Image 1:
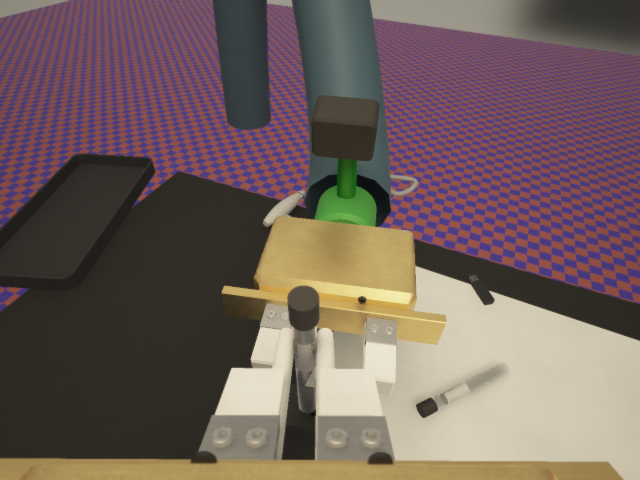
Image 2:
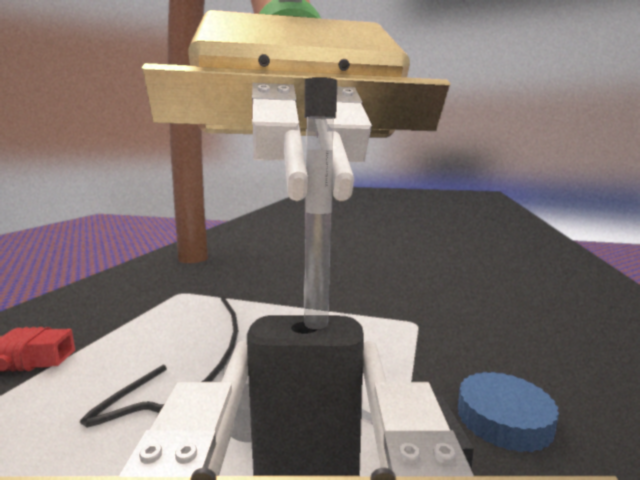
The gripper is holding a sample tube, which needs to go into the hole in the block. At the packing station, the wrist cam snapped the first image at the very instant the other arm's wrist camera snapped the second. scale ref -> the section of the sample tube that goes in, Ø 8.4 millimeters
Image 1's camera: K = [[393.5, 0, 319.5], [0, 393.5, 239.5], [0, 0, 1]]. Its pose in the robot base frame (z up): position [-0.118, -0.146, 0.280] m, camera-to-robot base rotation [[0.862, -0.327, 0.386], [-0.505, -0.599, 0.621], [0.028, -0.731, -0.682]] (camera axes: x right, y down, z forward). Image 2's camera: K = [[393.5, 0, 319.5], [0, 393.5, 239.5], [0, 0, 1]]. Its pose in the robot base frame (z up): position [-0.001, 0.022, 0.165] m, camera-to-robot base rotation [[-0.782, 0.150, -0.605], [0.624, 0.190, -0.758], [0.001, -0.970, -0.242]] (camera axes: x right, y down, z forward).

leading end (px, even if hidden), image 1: [307, 405]
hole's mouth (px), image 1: [316, 406]
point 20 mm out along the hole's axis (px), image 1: [317, 385]
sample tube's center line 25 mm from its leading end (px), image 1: [306, 379]
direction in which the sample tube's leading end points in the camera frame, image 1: [0.00, 0.71, 0.70]
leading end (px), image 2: [316, 324]
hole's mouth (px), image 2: [304, 327]
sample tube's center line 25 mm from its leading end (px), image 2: [317, 255]
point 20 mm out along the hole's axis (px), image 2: [304, 272]
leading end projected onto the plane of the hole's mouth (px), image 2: [316, 326]
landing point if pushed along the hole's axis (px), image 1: [307, 406]
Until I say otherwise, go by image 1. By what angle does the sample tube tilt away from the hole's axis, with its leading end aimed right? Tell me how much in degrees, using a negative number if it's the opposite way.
1
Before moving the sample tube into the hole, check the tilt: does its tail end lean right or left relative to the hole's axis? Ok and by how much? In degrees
1° left
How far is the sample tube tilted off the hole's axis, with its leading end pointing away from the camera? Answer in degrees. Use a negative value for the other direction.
1
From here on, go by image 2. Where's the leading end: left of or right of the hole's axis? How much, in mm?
3.9 mm right
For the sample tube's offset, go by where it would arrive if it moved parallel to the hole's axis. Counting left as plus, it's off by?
-3.9 mm
